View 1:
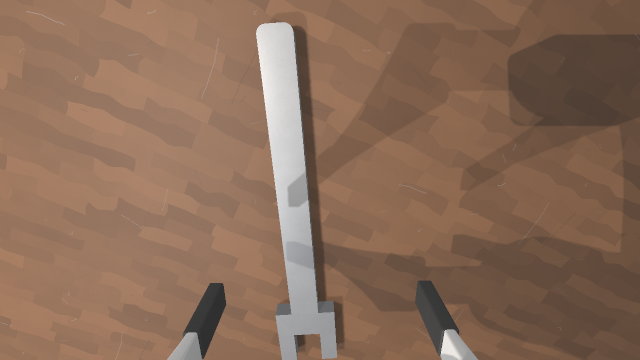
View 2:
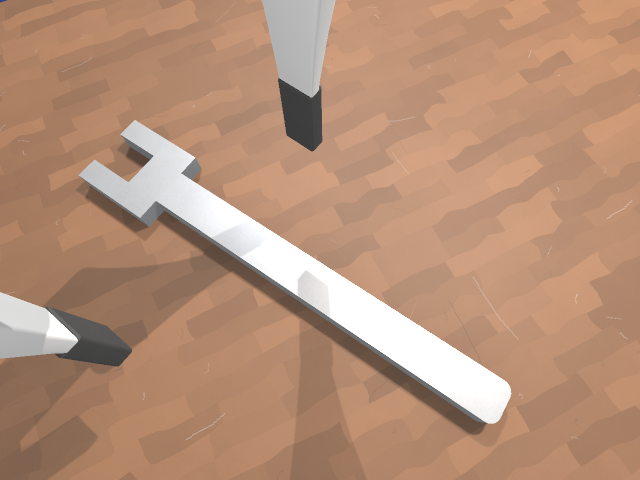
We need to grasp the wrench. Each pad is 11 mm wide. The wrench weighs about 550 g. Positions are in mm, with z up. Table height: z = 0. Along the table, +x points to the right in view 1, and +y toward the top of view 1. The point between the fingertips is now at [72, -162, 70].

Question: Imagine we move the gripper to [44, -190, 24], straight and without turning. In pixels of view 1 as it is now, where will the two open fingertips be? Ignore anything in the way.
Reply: [209, 280] and [349, 279]

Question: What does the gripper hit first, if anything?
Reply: Nothing

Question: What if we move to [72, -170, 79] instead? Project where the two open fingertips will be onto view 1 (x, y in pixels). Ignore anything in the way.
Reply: [221, 319] and [420, 317]

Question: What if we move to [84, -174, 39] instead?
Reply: [262, 275] and [418, 273]

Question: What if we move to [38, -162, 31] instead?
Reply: [191, 251] and [343, 249]

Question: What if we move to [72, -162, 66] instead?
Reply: [227, 288] and [413, 286]

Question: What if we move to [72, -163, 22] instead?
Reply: [247, 244] and [392, 243]

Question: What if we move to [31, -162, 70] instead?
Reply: [143, 294] and [334, 291]
